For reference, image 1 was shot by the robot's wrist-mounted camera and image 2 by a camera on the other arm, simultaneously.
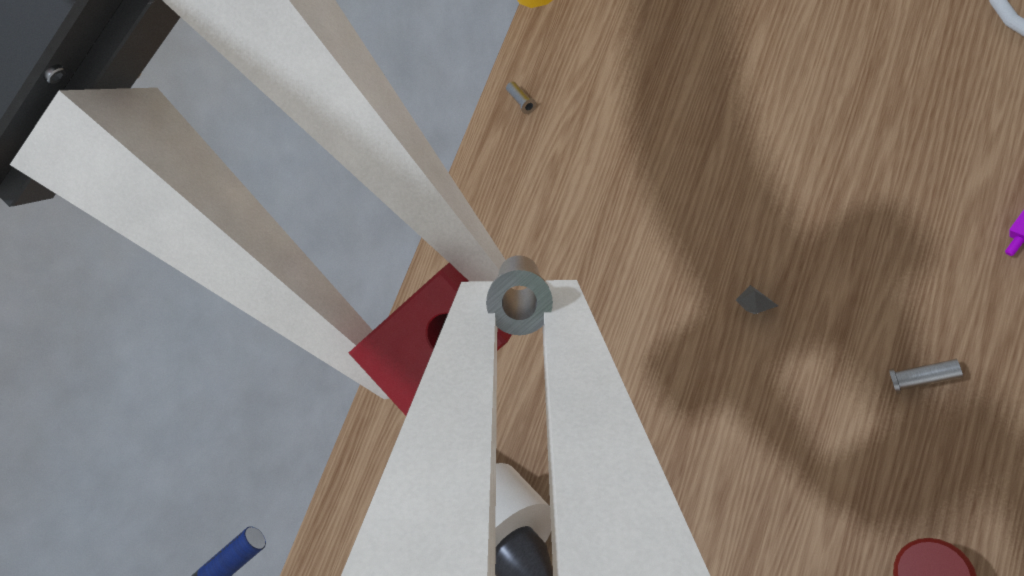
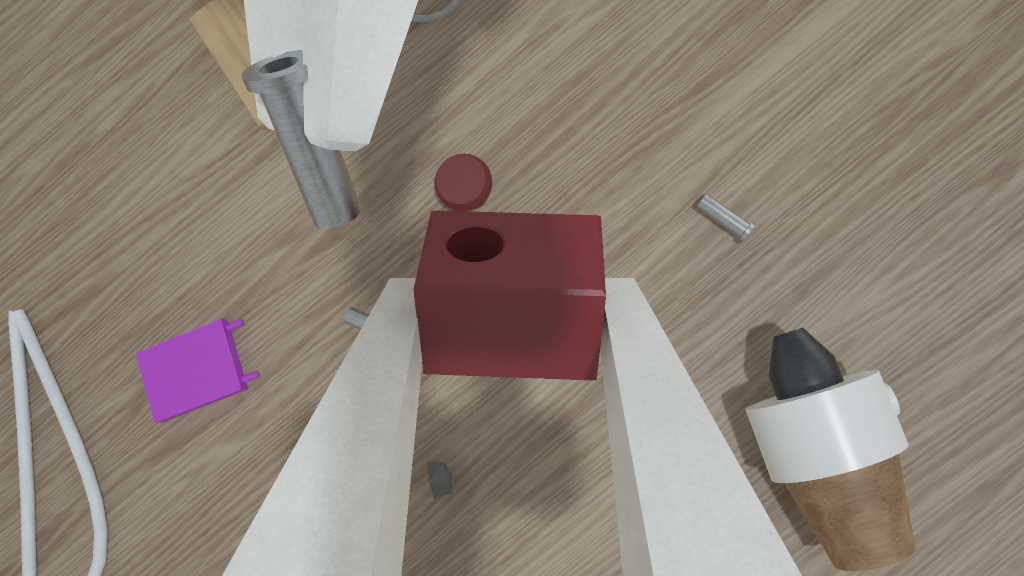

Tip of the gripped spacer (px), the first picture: (518, 275)
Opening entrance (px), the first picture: (447, 335)
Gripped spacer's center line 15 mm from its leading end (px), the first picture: (519, 289)
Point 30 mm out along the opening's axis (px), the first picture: (404, 384)
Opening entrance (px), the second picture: (475, 242)
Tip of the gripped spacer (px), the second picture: (337, 214)
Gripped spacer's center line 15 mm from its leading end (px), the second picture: (307, 139)
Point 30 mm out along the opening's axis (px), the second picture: (468, 91)
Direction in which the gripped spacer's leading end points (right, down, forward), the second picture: [0.19, 0.78, 0.59]
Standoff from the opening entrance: 5.5 mm
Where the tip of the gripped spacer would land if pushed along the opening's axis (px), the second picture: (342, 239)
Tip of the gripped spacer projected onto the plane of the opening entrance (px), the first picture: (523, 269)
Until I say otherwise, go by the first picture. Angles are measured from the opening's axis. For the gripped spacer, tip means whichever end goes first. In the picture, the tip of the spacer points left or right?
left
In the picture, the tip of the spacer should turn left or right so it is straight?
right
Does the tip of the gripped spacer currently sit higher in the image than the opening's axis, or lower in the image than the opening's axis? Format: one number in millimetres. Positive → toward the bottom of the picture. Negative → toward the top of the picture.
-16.7
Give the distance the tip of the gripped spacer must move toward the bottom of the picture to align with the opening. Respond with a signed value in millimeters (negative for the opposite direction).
+16.7
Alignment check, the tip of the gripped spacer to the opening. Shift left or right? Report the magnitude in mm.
Left, 18.0 mm
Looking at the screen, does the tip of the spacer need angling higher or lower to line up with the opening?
Higher
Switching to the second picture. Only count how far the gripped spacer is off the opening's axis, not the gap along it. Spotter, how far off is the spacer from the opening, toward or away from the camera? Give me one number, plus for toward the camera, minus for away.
-5.3 mm
